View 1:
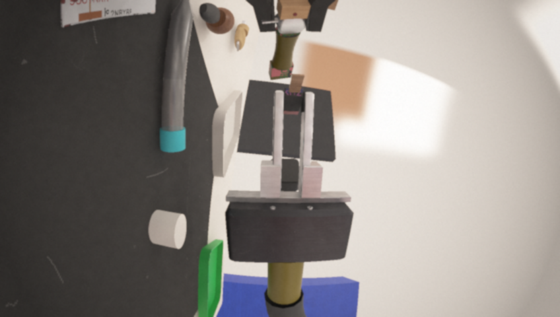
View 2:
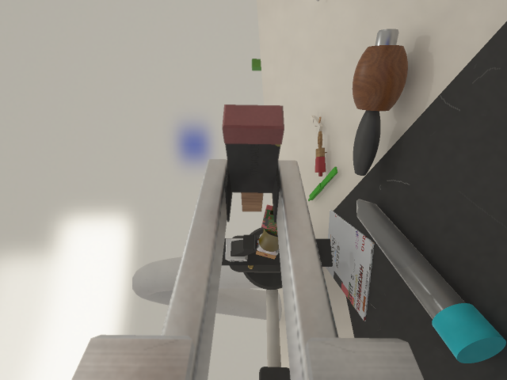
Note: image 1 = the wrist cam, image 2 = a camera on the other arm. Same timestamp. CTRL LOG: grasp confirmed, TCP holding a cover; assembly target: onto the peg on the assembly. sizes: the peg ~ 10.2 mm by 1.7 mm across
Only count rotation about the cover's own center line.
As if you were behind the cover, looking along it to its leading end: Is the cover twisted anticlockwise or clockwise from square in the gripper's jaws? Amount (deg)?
13° anticlockwise

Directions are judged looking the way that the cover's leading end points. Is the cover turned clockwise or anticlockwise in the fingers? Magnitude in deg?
13° anticlockwise

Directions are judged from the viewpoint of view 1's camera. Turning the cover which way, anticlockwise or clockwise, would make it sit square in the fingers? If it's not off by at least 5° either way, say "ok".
Clockwise

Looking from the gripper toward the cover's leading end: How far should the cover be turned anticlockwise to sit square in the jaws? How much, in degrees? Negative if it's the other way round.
-13
